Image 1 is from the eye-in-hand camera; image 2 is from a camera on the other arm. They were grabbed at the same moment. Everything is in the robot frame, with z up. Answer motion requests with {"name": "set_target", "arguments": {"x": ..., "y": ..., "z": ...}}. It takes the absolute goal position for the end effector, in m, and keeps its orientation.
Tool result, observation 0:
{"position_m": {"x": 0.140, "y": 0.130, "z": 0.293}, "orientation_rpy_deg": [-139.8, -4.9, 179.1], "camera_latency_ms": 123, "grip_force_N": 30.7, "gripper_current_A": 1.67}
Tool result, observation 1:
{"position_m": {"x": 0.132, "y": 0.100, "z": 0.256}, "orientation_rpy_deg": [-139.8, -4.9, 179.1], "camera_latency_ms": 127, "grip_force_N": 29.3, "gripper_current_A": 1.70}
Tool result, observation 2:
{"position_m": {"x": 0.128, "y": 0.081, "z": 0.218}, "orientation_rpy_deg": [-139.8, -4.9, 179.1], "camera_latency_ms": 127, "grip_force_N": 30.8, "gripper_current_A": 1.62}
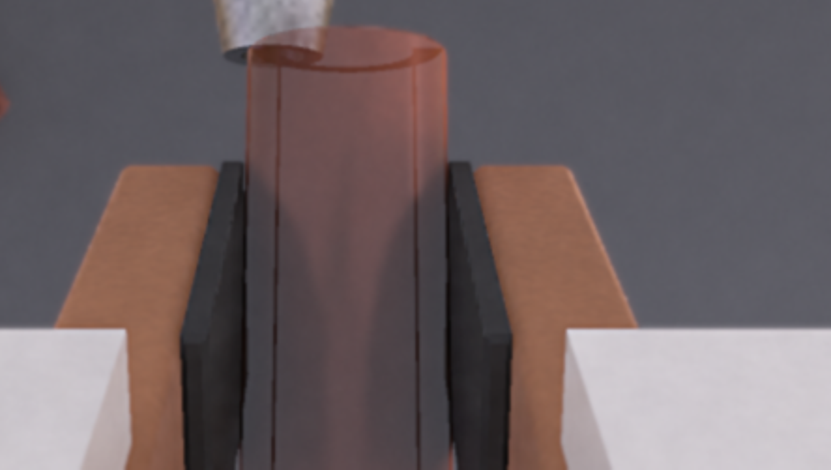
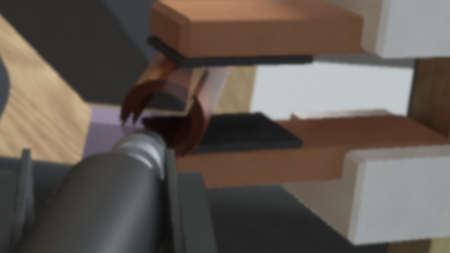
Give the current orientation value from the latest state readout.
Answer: [-139.8, -4.9, 179.1]
